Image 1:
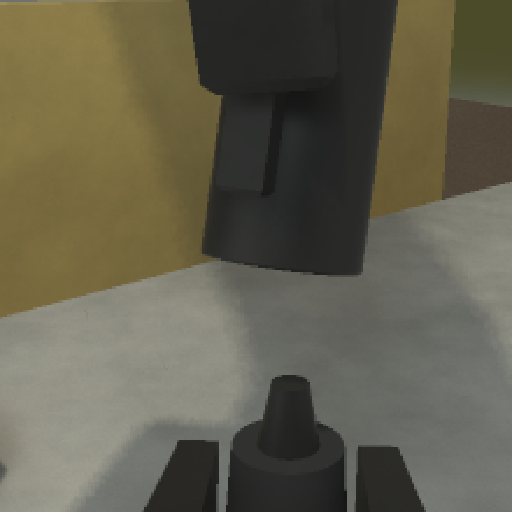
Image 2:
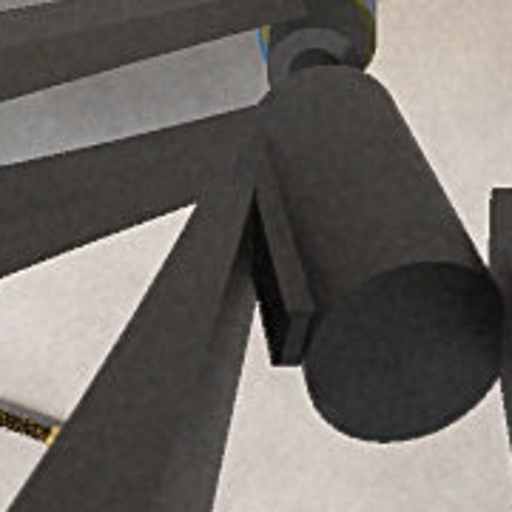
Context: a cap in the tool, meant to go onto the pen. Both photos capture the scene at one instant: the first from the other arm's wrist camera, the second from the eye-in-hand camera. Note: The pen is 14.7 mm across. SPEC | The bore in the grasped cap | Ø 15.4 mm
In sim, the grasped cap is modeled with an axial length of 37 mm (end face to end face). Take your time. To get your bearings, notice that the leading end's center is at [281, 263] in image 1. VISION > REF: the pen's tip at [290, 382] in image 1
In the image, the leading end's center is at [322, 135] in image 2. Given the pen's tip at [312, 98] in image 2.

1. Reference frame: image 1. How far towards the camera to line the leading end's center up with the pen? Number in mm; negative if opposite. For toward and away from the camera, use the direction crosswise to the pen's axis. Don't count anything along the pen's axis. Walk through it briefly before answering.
Image 1: leading end at [281, 263], pen at [290, 382]
Image 2: leading end at [322, 135], pen at [312, 98]
Let g be the gap along the axis, d the offset away from image 1's camera, and s the offset to the right in image 1
s ≈ -1.4 mm
In image 1 it looks 13.2 mm out along the axis: 0.91 g + 0.42 d = 13.2
In image 2 it looks 1.6 mm across the axis (right is positive): 0.94 d + 0.34 s = 1.6
Solving: g = 13.5 mm, d = 2.2 mm
Final answer: 2.2
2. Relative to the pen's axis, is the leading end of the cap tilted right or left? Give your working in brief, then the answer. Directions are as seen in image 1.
Leading end at [281, 263]
10 mm back along its center line: [293, 176]
If it were straight, that would be at [283, 177]
The difference has a component of 9.1 px right
At about 8.86 px/mm, that's 9.1 / 8.86 = 1.0 mm
Its back end leans asin(1.0 / 10) = 6° that way, so its leading end points left
Final answer: Left
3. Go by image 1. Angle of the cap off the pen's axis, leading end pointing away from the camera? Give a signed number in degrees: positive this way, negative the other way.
-13
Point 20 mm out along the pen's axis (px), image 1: [295, 213]
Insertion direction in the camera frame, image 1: [-0.03, 0.98, 0.21]
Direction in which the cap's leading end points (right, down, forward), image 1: [-0.13, 0.99, -0.01]
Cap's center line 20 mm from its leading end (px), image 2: [363, 236]
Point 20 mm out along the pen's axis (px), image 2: [304, 178]
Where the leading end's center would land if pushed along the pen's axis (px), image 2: [326, 84]
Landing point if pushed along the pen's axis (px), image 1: [278, 374]
